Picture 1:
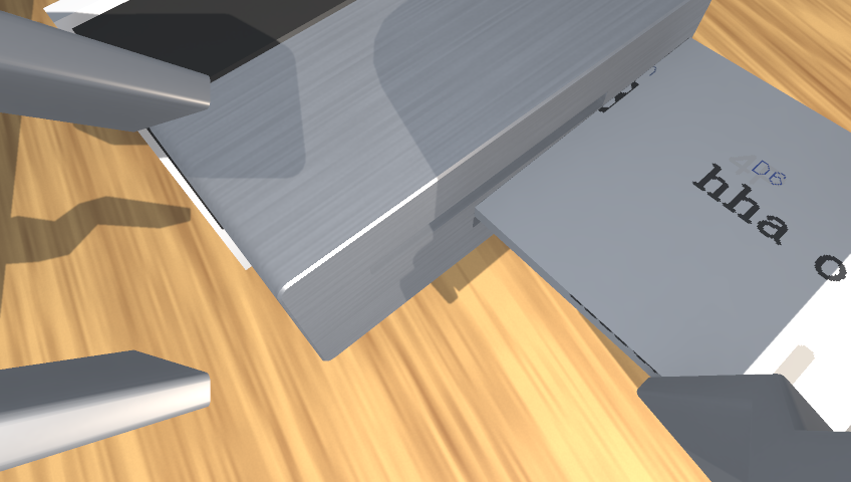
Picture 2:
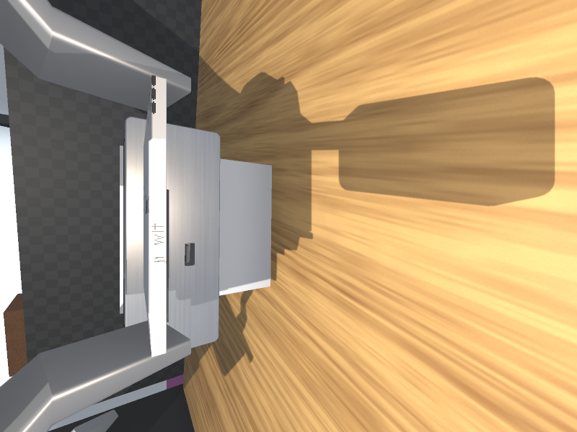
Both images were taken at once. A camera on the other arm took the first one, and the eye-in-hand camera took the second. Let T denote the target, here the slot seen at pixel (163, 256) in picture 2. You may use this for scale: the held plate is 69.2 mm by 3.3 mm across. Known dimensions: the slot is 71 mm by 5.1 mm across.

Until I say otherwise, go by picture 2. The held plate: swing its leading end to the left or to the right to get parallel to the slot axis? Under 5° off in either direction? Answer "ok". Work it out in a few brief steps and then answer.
Leading end at (147, 216)
50 mm back along its center line: (154, 216)
If it were straight, that would be at (160, 219)
The difference has a component of 6.7 px to the left
At about 3.51 px/mm, that's 6.7 / 3.51 = 1.9 mm
Its tail end leans asin(1.9 / 50) = 2° that way, so its leading end points to the right
Answer: ok
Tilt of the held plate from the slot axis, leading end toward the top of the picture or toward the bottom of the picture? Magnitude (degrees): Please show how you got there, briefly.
Leading end at (147, 216)
50 mm back along its center line: (154, 216)
If it were straight, that would be at (160, 219)
The difference has a component of 3.9 px toward the top of the picture
At about 3.11 px/mm, that's 3.9 / 3.11 = 1.3 mm
Its tail end leans asin(1.3 / 50) = 1° that way, so its leading end points toward the bottom of the picture
Answer: Down, 1°
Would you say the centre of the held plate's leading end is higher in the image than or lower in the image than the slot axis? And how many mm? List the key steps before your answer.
Leading end at (147, 216), slot at (163, 256)
Gap along the axis ≈ 5.1 mm
Pushed straight in, it lands at (146, 215)
Its miss has a component of 41.7 px toward the top of the picture
Scale that way ≈ 1.92 px/mm
Offset = 41.7 / 1.92 = 21.7 mm
Answer: Higher, 21.7 mm
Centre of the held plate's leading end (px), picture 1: (589, 119)
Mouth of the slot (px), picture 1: (497, 178)
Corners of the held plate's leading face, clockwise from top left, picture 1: (474, 206), (689, 36), (684, 47), (473, 215)
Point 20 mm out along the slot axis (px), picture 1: (562, 239)
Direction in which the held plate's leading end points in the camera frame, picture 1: [-0.65, -0.65, 0.39]
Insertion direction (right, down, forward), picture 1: [-0.64, -0.68, 0.36]
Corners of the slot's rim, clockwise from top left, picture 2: (158, 189), (169, 189), (168, 321), (158, 324)
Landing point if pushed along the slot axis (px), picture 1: (571, 106)
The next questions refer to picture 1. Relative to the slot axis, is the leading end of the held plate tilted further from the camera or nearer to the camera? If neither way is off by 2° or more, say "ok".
ok
